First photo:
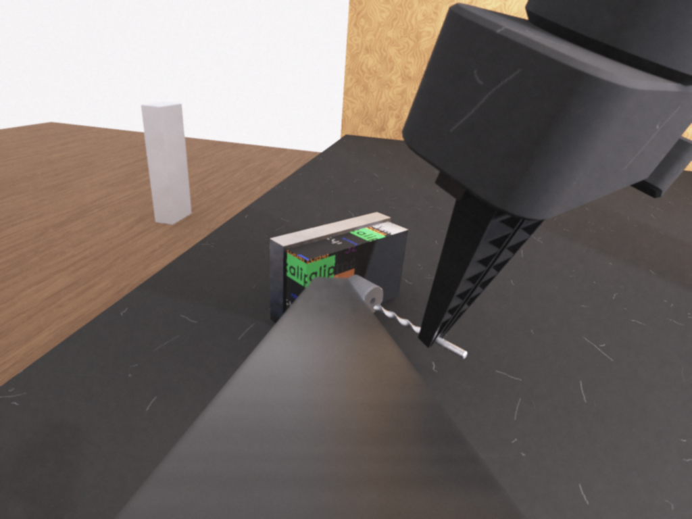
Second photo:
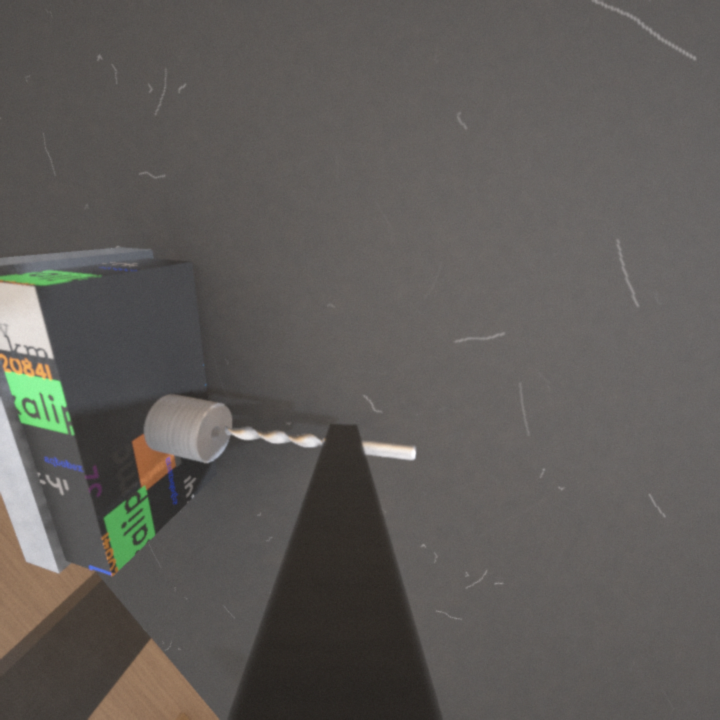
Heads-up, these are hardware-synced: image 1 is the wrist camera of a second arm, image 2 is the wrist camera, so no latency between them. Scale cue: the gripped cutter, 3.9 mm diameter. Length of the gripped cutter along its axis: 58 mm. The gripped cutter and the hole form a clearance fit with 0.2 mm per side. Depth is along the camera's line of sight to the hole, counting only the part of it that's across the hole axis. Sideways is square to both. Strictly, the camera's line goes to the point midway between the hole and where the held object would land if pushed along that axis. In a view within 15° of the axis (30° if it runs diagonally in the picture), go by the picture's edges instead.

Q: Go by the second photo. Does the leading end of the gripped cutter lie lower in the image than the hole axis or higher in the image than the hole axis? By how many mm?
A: 1.3 mm higher
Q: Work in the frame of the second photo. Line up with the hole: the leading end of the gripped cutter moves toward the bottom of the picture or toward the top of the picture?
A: Down
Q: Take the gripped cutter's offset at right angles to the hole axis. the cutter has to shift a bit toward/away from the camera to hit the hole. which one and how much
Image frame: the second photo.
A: toward, 1.9 mm
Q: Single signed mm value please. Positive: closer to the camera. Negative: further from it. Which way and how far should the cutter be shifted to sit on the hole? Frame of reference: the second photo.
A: 1.9
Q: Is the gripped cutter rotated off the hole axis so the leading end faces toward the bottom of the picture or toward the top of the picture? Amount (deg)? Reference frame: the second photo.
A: 4 degrees down
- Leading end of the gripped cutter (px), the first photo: [375, 306]
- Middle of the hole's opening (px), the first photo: [372, 301]
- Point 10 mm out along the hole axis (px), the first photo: [385, 308]
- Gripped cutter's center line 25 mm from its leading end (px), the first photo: [411, 326]
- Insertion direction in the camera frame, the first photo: [-0.68, -0.36, 0.64]
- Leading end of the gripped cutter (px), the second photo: [227, 430]
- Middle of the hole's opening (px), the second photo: [215, 432]
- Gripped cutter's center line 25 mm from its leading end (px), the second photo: [302, 439]
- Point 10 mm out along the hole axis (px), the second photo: [244, 439]
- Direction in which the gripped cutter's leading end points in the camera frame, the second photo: [-0.97, -0.06, 0.25]
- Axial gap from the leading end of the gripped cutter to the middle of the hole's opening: 2.5 mm
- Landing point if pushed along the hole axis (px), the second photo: [220, 429]
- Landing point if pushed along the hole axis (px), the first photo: [372, 304]
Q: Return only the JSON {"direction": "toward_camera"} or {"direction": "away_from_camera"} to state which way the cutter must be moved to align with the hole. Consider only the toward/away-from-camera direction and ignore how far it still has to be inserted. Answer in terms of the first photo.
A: {"direction": "toward_camera"}
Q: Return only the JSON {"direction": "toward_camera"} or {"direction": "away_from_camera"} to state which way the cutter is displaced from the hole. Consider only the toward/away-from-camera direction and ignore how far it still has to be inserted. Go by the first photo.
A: {"direction": "away_from_camera"}
